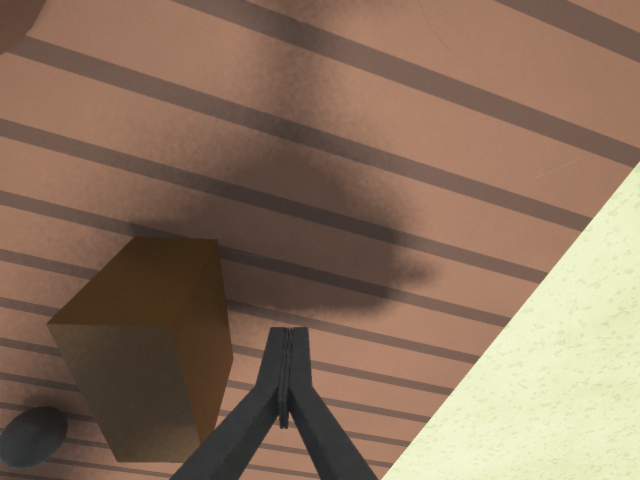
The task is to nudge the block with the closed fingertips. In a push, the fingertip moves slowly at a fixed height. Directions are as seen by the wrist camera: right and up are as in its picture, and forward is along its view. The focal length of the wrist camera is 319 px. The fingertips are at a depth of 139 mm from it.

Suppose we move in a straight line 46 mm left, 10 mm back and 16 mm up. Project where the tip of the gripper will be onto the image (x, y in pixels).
[174, 308]

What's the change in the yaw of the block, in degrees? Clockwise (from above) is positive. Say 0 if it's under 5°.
-33

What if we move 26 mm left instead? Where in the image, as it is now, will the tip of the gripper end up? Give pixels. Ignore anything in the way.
[230, 340]

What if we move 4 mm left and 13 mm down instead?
[281, 370]

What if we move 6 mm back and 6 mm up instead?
[288, 330]

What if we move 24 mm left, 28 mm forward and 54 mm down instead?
[248, 428]

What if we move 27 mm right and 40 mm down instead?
[352, 433]

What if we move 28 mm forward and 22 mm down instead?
[294, 365]
